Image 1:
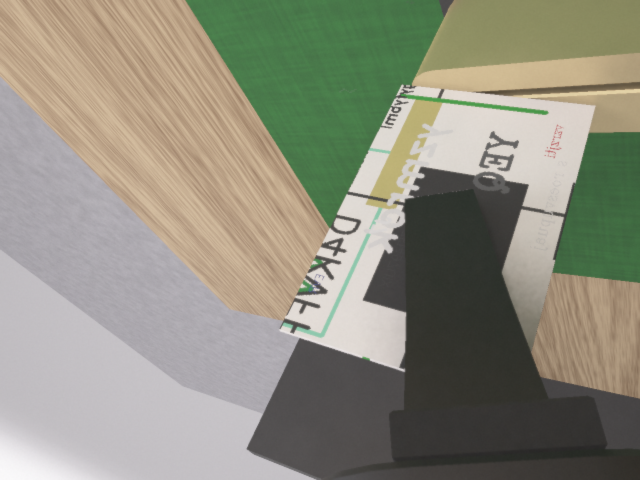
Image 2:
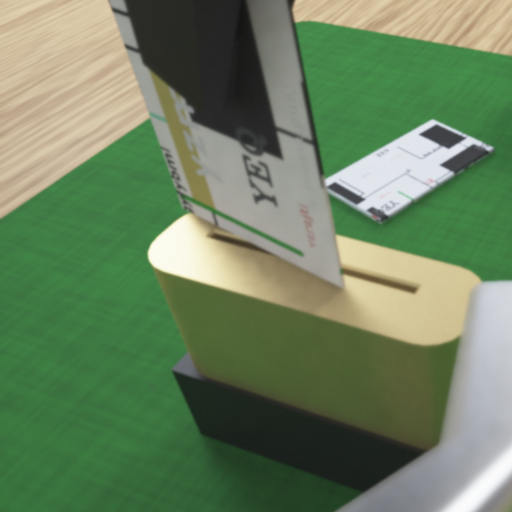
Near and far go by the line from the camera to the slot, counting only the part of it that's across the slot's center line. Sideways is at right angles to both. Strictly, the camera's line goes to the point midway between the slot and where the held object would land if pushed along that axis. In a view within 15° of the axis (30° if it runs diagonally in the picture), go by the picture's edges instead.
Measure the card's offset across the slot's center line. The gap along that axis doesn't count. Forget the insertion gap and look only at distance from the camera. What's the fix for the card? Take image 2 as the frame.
Move it toward the camera.
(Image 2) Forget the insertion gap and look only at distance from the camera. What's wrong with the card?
Too far from the camera.
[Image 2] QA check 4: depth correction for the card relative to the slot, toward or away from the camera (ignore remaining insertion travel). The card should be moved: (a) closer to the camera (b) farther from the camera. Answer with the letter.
a
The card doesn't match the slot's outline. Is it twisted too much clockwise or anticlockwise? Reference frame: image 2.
clockwise
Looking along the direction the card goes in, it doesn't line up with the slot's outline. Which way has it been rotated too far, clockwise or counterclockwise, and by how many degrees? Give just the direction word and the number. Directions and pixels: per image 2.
clockwise 12
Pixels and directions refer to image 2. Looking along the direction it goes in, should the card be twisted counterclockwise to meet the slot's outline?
Yes.
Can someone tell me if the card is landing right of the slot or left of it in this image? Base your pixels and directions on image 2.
It's landing left of it.
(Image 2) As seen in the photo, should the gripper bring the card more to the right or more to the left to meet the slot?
It should bring it more to the right.
